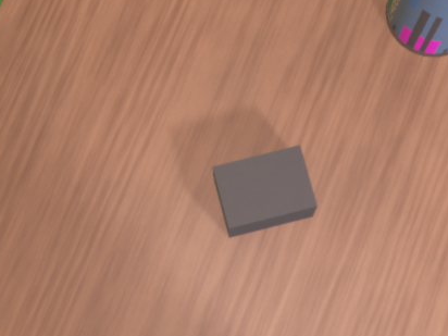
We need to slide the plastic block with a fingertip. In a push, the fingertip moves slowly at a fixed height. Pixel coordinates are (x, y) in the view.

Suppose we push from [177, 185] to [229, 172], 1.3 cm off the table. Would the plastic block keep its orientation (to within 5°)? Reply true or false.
false
